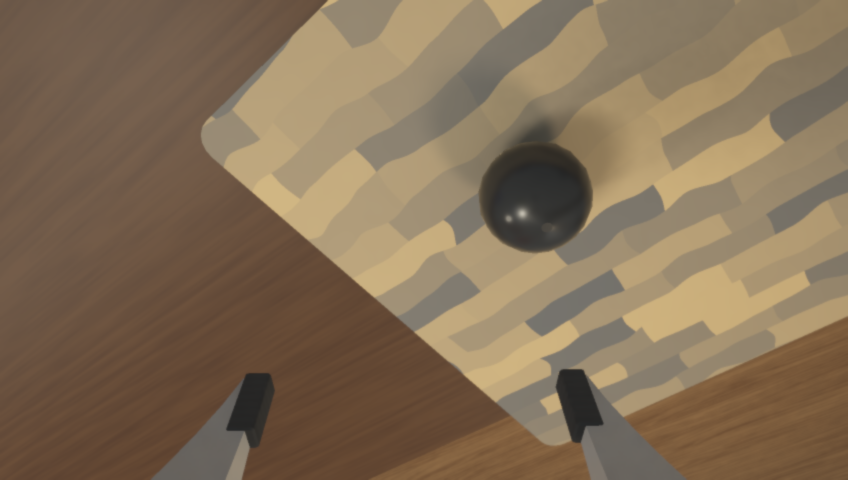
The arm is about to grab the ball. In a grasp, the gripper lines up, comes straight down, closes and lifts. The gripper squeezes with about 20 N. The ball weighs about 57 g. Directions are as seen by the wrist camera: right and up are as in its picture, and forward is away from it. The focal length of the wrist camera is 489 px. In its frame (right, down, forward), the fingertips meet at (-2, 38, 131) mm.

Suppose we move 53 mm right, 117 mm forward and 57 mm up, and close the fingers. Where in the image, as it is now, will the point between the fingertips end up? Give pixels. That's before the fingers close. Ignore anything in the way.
(524, 201)

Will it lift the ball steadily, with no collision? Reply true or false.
true

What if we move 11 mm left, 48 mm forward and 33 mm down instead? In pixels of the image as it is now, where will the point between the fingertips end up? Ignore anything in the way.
(387, 432)

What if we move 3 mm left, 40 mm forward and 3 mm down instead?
(409, 355)

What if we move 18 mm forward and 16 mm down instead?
(416, 416)

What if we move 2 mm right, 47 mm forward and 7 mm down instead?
(422, 363)

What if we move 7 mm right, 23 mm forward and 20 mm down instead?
(438, 423)

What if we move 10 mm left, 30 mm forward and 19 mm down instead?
(386, 412)

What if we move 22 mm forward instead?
(417, 359)
